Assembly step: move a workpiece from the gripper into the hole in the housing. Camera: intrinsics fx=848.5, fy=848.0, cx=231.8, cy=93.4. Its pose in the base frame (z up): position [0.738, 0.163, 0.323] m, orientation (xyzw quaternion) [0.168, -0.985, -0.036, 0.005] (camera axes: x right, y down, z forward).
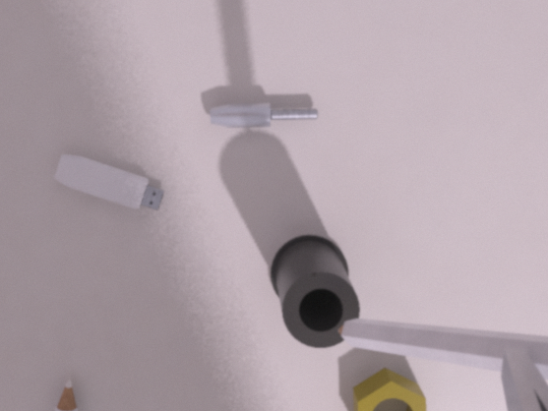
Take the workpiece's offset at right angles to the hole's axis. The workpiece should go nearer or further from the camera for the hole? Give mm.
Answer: Nearer, 3.1 mm.

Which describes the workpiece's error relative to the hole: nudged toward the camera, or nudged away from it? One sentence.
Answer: It's nudged away from the camera.

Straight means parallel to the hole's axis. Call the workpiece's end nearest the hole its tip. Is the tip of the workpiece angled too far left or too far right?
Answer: Too far left

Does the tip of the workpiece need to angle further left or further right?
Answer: Further right

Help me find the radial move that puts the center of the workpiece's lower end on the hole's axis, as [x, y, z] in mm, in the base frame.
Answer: [4.8, -0.3, 0.0]

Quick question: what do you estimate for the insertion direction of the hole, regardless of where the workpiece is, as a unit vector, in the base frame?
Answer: [0.00, 0.00, -1.00]

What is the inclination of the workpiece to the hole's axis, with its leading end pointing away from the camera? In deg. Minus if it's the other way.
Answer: 10.4

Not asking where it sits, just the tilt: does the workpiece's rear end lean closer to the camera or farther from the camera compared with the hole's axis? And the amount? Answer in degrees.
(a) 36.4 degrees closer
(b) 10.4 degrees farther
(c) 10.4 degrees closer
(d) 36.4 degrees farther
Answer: c

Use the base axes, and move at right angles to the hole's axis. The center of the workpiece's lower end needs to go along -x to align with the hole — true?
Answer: No
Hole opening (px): (320, 310)
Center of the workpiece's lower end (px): (339, 330)
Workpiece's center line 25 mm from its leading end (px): (374, 334)
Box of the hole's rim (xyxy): [298, 288, 343, 331]
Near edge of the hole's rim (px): (314, 289)
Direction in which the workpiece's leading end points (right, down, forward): [-0.29, 0.21, 0.94]
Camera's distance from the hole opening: 29.5 cm
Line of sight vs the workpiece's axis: 23.8 degrees
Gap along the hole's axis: 14.2 mm
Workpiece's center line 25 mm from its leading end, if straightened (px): (349, 360)
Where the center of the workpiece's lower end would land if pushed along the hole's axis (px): (334, 315)
